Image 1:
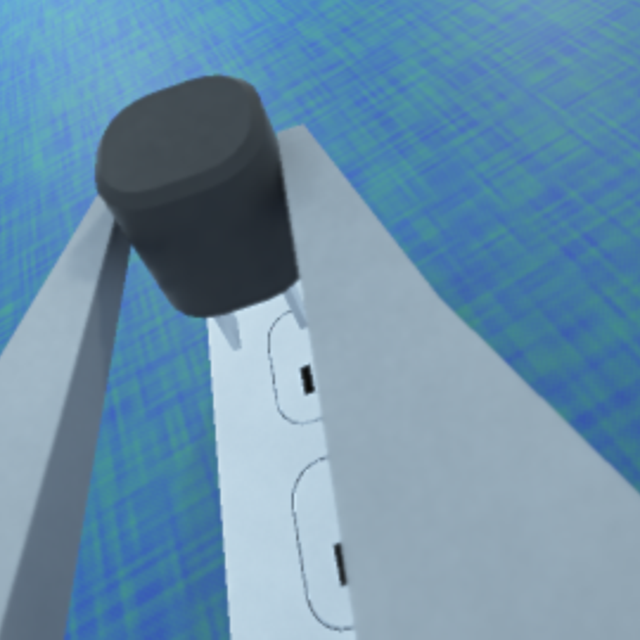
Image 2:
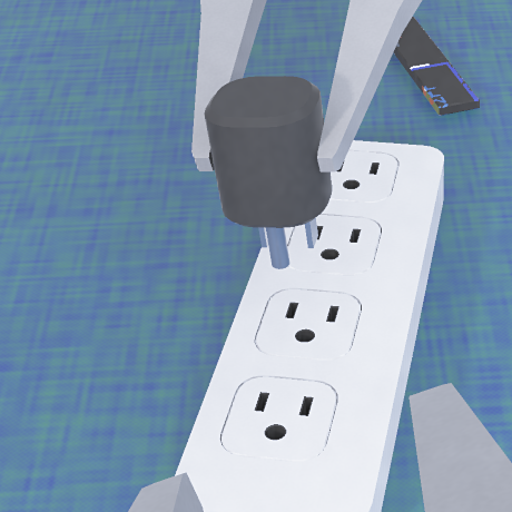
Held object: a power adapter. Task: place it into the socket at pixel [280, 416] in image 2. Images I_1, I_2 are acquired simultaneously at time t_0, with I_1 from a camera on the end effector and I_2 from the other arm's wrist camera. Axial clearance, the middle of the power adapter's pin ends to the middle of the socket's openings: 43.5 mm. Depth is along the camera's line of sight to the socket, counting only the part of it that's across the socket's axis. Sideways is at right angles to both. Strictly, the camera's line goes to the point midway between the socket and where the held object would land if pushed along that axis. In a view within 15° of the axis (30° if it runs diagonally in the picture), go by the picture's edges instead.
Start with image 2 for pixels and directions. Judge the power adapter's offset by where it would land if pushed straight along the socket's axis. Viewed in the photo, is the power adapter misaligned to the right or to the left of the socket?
Right
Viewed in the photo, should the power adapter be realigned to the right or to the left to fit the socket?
Left
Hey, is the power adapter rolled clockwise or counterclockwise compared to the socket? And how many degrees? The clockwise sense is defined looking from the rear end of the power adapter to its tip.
0°
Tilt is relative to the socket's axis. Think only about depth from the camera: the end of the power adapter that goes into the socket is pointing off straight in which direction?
Toward the camera
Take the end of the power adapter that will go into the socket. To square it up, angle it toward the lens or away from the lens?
Away from the lens
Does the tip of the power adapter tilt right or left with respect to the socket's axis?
Right
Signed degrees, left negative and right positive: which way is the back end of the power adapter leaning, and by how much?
-3°
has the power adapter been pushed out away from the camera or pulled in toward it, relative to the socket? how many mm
pushed out away from the camera, 17 mm
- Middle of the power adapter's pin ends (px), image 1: x=264, y=302
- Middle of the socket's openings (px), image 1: x=328, y=351
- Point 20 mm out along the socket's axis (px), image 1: x=297, y=301
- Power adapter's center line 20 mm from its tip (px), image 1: x=229, y=235
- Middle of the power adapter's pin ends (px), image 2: x=286, y=253
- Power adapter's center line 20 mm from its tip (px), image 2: x=275, y=187
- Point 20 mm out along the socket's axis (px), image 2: x=275, y=363
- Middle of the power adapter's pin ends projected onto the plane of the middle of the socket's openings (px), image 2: x=295, y=372
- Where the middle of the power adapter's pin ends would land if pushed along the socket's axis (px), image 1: x=341, y=422
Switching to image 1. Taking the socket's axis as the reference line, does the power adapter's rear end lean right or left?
Right
